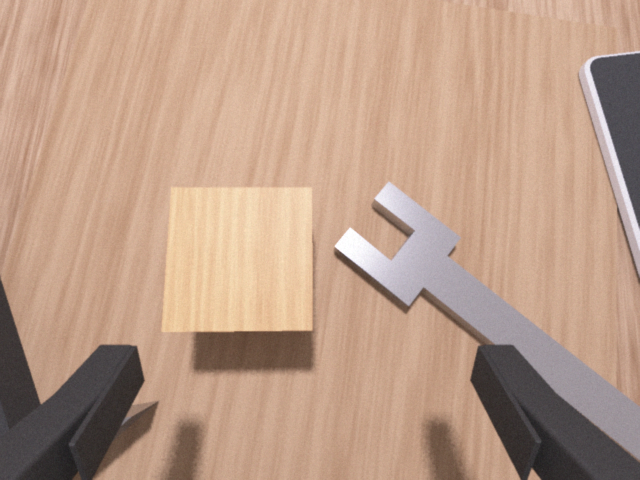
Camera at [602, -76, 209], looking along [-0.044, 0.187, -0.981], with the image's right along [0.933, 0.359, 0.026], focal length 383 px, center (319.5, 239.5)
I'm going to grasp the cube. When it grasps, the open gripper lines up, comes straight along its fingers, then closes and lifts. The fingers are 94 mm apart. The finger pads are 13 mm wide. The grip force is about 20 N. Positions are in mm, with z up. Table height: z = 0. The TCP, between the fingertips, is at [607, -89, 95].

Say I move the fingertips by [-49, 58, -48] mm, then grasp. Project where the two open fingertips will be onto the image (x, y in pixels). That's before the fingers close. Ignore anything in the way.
[146, 177] and [360, 179]

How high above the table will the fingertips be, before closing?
47 mm

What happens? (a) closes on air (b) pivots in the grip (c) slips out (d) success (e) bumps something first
d
